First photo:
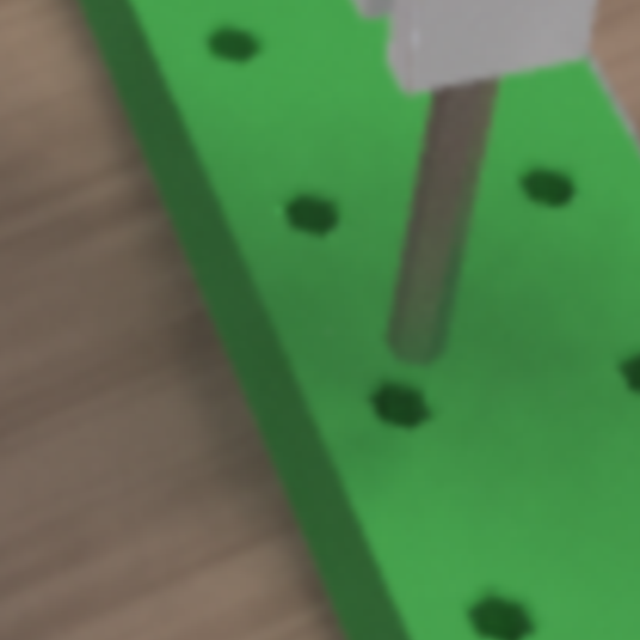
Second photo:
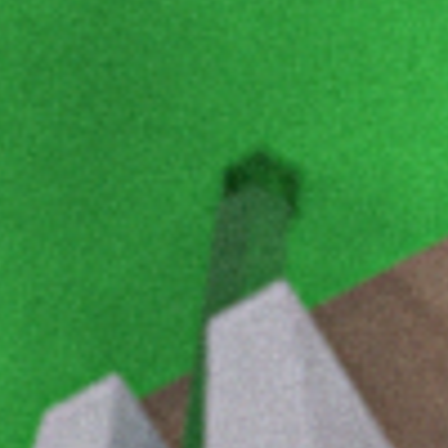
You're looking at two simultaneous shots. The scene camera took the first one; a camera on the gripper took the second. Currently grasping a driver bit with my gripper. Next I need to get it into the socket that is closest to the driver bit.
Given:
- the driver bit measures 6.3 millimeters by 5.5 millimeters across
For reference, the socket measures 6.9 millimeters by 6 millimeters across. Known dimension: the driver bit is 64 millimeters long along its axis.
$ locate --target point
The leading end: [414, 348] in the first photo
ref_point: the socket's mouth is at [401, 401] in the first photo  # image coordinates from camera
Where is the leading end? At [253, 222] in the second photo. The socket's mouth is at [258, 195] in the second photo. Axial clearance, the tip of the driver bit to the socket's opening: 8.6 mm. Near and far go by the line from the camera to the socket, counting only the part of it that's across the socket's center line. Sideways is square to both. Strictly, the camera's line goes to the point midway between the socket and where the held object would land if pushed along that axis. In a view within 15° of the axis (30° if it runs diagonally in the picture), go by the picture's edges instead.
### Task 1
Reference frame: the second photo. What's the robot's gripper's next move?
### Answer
It's lined up and straight, so guide it straight in.
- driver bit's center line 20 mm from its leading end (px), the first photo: [439, 221]
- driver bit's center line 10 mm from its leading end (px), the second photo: [250, 259]
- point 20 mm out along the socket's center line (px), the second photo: [247, 259]
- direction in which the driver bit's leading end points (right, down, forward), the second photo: [0.03, -0.38, 0.93]
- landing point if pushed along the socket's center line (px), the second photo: [258, 196]
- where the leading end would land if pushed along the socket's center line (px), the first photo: [401, 401]
